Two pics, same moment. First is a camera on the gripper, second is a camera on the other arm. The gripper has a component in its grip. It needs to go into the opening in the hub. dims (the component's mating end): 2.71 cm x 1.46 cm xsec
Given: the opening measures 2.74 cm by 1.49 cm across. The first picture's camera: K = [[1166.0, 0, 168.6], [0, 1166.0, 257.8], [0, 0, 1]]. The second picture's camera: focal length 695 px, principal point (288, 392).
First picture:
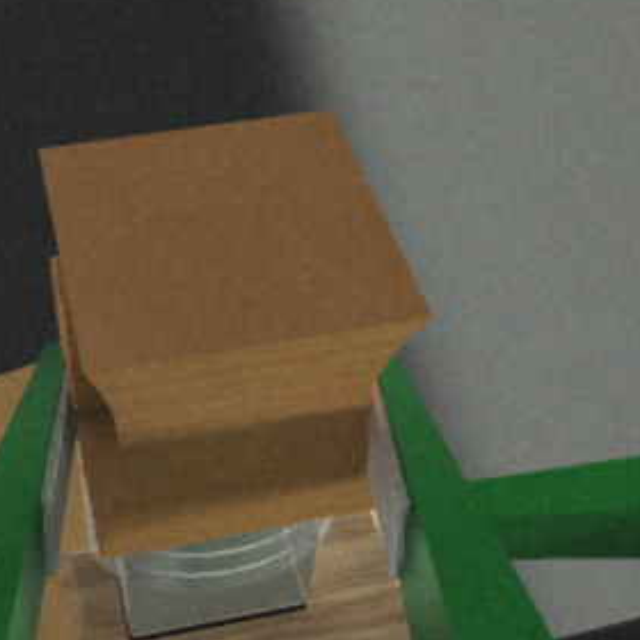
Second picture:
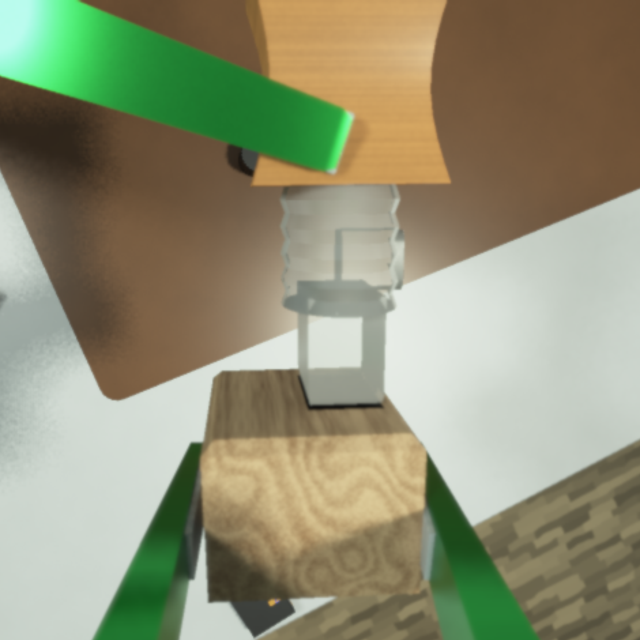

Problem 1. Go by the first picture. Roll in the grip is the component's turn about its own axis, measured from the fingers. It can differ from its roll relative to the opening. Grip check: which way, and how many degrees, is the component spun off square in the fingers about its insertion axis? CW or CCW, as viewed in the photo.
CCW 13°

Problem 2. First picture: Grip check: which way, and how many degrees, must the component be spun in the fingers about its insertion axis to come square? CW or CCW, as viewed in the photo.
CW 13°

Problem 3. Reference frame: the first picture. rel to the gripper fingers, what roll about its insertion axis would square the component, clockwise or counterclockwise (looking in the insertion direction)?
clockwise
